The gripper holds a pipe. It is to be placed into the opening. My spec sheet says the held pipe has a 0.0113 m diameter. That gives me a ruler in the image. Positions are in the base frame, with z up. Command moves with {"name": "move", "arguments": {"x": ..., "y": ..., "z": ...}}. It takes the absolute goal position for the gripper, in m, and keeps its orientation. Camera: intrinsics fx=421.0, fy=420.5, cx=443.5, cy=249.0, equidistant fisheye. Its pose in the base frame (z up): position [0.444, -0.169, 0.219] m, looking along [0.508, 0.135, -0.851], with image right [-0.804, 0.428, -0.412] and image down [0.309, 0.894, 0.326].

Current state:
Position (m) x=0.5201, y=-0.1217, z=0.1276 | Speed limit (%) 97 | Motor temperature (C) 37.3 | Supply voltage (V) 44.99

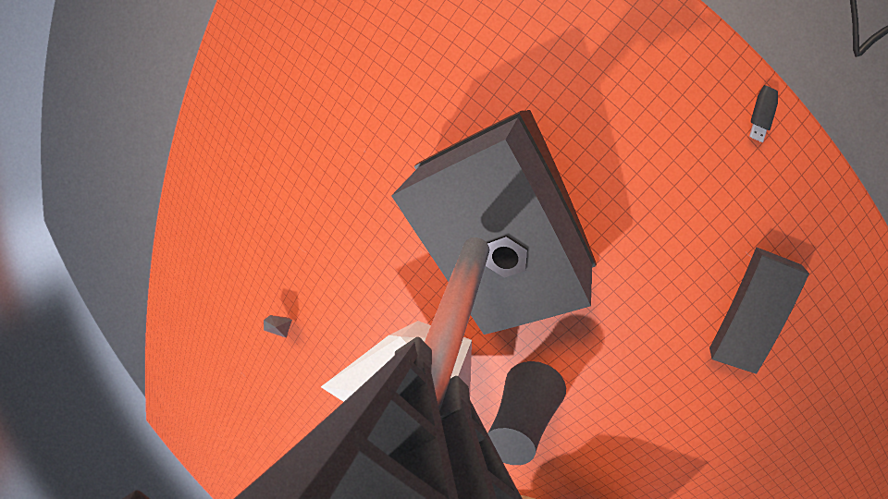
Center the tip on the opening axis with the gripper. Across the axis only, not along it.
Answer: {"name": "move", "arguments": {"x": 0.5156, "y": -0.1082, "z": 0.1243}}
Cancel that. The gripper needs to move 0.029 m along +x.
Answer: {"name": "move", "arguments": {"x": 0.5491, "y": -0.1217, "z": 0.1276}}
